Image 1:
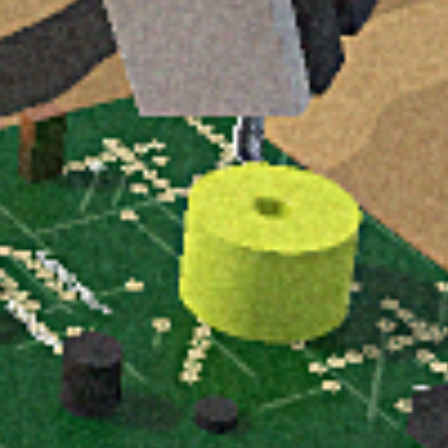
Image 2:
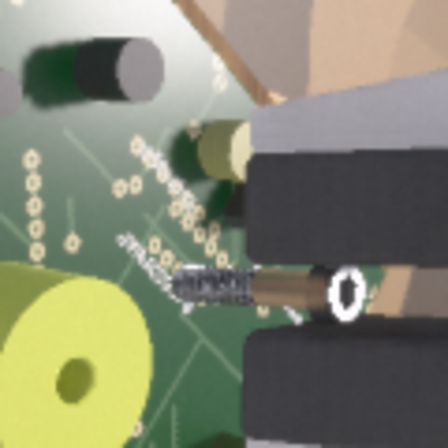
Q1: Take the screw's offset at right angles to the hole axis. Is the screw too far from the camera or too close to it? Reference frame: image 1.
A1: Too close to the camera, by 10 mm.
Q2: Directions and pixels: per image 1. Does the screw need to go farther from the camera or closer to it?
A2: Farther from the camera, by 10 mm.
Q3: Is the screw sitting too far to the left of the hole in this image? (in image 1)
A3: Yes
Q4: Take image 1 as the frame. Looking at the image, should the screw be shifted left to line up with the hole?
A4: No
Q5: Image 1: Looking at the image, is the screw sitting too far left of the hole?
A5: Yes
